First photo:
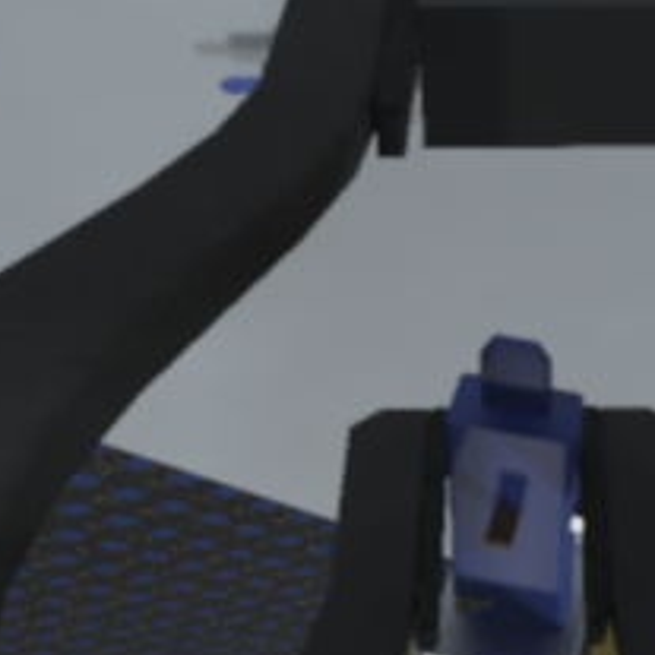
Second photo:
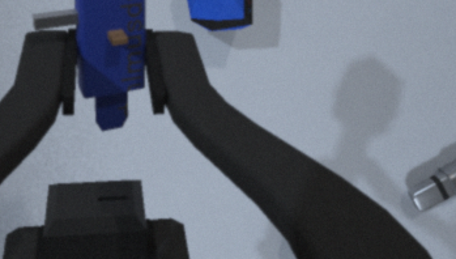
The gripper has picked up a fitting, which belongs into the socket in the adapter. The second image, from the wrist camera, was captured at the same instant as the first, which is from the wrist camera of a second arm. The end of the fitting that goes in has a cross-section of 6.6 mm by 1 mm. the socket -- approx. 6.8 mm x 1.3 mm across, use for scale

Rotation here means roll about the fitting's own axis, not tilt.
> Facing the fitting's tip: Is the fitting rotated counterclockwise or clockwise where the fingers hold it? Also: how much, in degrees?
Clockwise, 14°

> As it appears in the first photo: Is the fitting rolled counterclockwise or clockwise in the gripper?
Clockwise

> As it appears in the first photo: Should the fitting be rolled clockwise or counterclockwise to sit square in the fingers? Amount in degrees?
Counterclockwise, 14°
